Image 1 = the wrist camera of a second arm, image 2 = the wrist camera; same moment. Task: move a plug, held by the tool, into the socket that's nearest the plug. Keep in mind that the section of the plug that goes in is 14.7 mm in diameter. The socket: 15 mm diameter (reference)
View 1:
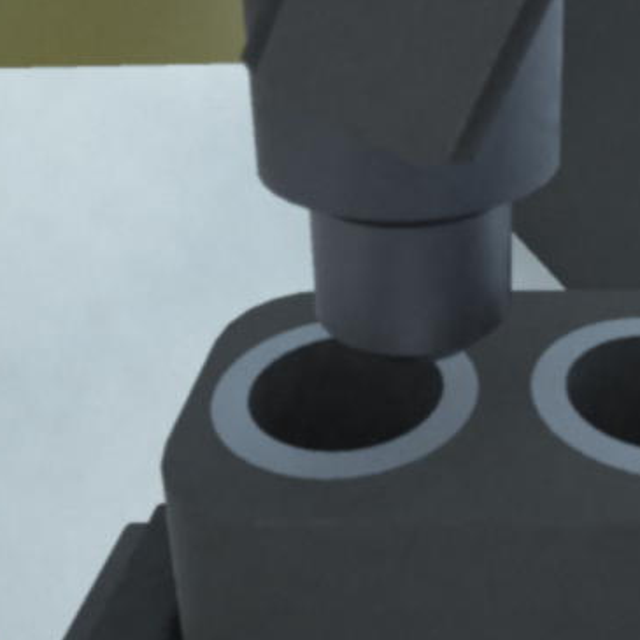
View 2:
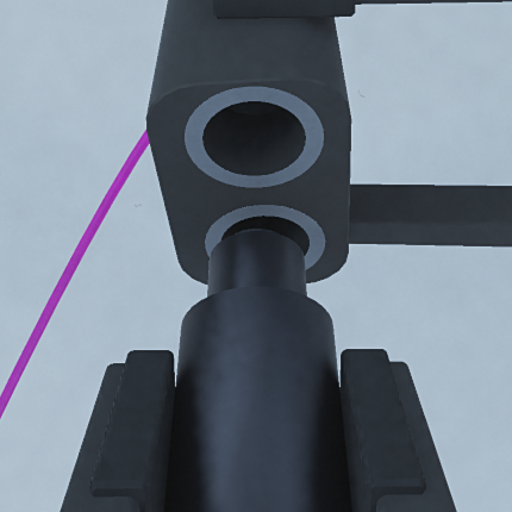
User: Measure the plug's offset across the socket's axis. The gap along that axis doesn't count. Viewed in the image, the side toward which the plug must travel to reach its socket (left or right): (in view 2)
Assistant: Right
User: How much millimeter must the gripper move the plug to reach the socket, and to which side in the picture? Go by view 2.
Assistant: 1 mm to the right
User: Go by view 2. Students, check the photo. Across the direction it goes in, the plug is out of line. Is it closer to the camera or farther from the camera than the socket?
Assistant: Closer
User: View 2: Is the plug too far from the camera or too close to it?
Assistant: Too close to the camera, by 5 mm.
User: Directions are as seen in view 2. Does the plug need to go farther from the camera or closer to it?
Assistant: Farther from the camera, by 5 mm.
